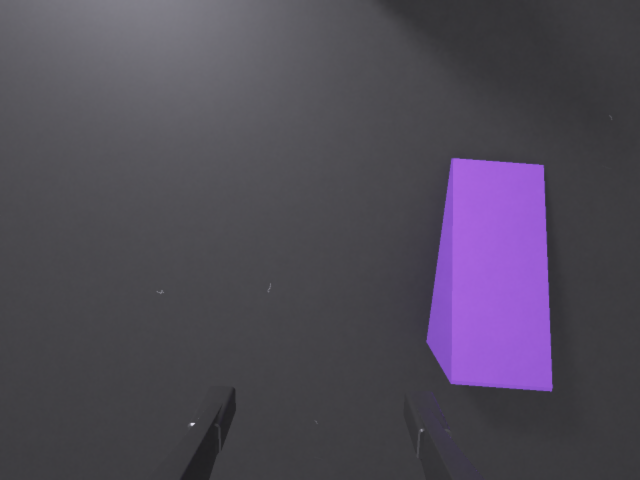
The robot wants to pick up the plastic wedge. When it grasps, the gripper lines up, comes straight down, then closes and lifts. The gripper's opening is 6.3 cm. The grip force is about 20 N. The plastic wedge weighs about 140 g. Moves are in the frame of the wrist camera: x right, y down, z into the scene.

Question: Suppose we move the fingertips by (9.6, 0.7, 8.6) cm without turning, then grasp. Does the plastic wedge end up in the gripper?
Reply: Yes

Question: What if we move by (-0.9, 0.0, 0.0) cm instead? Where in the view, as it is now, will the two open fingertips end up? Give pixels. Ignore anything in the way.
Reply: (211, 400) and (379, 404)

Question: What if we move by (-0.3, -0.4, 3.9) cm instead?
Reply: (247, 357) and (379, 360)

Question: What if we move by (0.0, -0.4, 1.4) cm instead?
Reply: (243, 375) and (396, 378)
